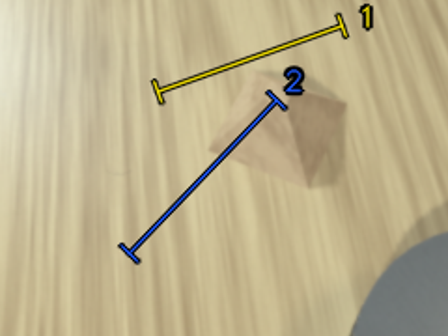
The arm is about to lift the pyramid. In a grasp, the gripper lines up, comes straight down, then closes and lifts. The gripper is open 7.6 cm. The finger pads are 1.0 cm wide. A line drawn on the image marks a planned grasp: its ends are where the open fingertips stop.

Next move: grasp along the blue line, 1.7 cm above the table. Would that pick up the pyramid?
No.
